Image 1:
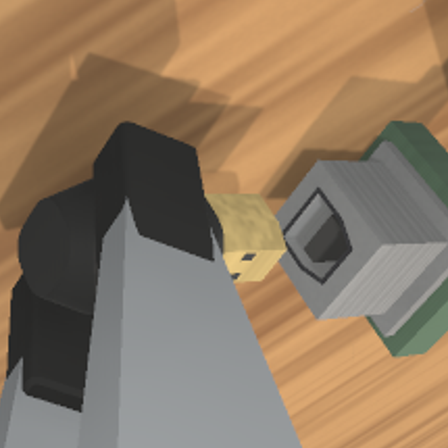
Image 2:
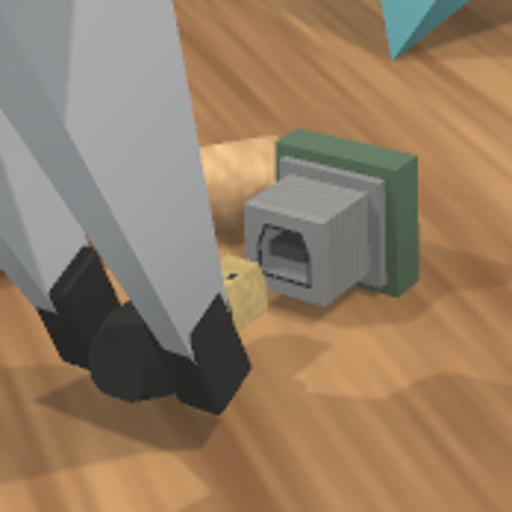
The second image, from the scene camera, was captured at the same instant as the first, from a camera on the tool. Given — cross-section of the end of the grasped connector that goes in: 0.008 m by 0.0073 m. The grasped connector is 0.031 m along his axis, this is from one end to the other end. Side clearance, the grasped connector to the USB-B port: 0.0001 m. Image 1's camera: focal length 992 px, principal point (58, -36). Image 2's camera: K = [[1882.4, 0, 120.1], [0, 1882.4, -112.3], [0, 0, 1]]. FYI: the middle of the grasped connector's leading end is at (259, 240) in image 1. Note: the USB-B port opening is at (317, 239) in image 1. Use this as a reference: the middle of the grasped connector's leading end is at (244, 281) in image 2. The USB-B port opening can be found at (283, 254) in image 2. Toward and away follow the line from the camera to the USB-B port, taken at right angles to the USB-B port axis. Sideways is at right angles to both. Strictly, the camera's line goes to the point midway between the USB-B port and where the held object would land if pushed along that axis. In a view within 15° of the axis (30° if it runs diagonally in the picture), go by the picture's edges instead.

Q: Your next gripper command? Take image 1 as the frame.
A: It's lined up and straight, so push it straight in.
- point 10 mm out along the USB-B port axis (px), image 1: (261, 240)
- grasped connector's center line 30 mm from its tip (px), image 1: (52, 246)
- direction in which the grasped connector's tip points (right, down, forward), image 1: [0.82, 0.13, 0.56]
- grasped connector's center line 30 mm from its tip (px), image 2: (120, 367)
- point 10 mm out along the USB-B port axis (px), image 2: (246, 280)
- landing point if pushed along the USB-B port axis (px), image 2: (283, 254)
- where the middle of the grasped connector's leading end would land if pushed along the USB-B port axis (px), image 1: (317, 238)
